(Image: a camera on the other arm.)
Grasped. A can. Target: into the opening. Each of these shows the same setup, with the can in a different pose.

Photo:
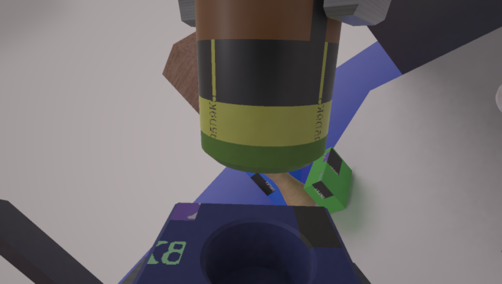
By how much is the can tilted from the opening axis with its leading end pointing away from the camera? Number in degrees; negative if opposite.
0
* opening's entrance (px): (258, 252)
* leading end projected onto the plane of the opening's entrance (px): (258, 252)
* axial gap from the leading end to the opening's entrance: 26.2 mm

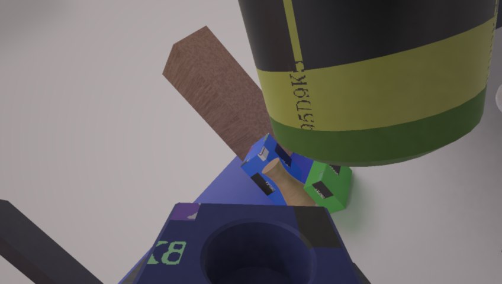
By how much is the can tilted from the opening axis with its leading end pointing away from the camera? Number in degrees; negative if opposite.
+11
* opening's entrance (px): (258, 252)
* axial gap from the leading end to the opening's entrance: 36.1 mm

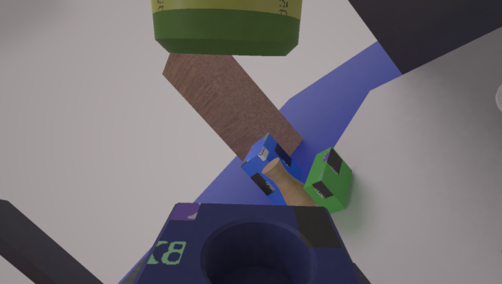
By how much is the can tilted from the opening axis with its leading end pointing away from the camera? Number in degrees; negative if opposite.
+1
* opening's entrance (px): (258, 252)
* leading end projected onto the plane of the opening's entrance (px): (229, 252)
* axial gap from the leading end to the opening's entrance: 45.2 mm

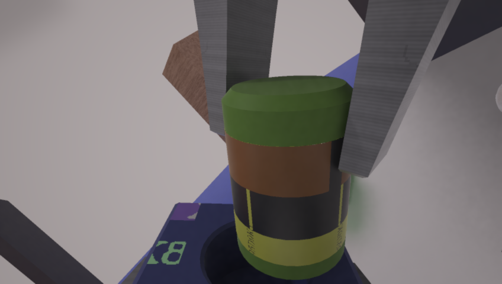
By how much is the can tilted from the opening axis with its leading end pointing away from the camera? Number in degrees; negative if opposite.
+4
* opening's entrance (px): (258, 252)
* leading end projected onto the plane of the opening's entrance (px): (288, 250)
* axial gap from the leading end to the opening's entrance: 2.9 mm

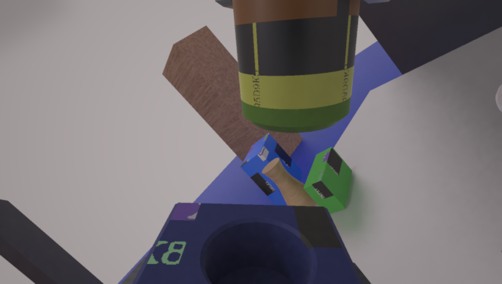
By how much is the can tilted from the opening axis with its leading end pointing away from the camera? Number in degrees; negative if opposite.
+6
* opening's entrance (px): (258, 252)
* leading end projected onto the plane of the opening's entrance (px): (285, 224)
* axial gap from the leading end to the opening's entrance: 31.3 mm

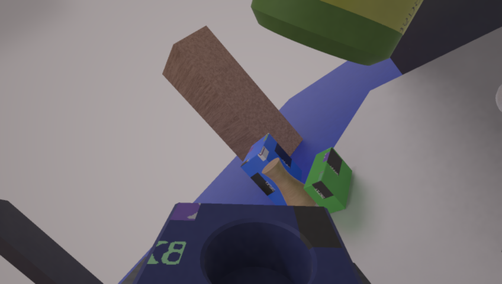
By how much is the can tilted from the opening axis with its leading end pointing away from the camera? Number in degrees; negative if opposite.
+9
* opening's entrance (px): (258, 252)
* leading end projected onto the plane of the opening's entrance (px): (293, 255)
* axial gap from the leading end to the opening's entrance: 47.4 mm

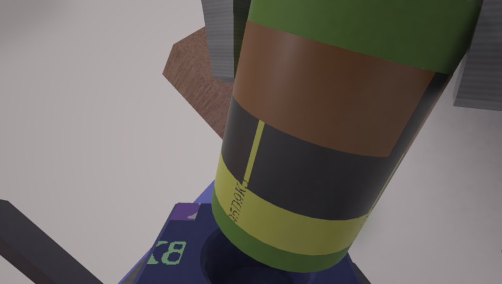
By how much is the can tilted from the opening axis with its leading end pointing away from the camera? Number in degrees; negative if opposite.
+7
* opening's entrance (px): (258, 252)
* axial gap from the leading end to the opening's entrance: 17.5 mm

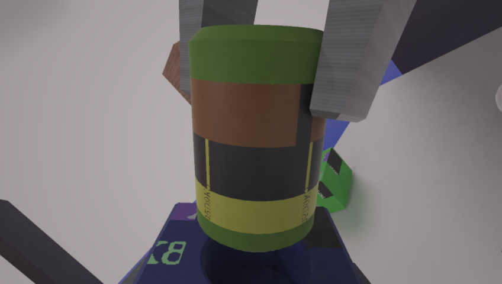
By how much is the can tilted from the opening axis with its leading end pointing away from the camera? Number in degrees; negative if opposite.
0
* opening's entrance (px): (258, 252)
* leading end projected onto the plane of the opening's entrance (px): (253, 258)
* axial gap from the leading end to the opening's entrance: 11.3 mm
